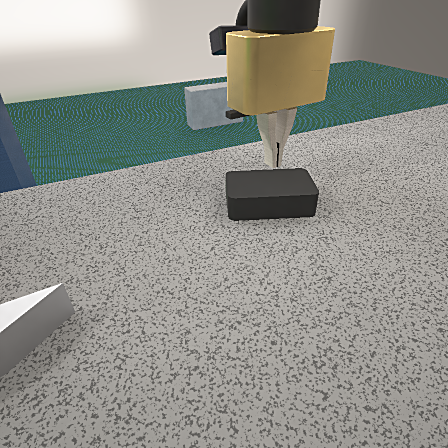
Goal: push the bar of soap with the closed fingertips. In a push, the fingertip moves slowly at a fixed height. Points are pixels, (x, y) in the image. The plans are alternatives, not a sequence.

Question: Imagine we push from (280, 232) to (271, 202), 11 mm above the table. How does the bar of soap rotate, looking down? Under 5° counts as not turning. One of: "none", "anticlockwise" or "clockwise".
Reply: none

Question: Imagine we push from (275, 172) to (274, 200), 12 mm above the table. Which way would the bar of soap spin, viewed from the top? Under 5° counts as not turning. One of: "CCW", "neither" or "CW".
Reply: CW

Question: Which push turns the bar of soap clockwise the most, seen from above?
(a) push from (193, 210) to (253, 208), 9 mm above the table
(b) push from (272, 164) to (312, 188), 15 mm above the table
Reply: (b)
